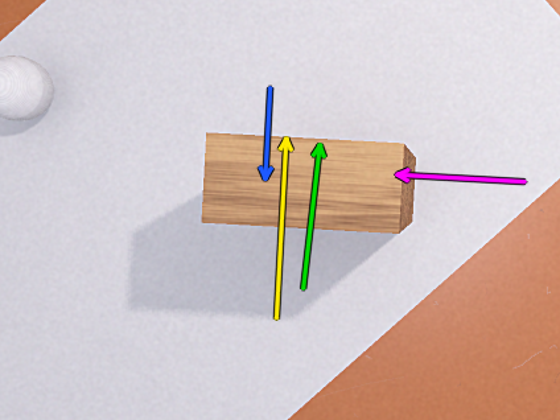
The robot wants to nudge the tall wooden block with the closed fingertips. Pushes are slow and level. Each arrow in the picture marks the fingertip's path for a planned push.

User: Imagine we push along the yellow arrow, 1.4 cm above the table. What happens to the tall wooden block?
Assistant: It slides, and turns clockwise by about 30° (seen from above).
